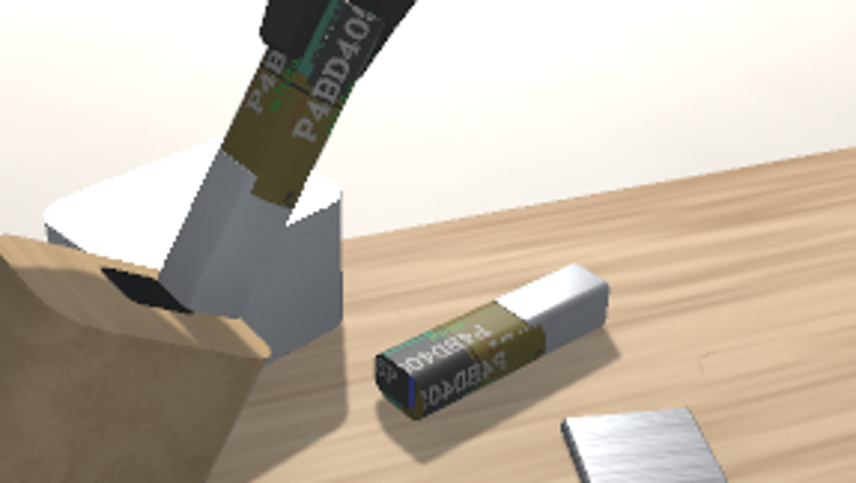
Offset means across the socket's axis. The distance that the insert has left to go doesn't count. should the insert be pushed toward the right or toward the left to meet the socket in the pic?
toward the left

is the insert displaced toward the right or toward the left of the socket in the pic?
toward the right
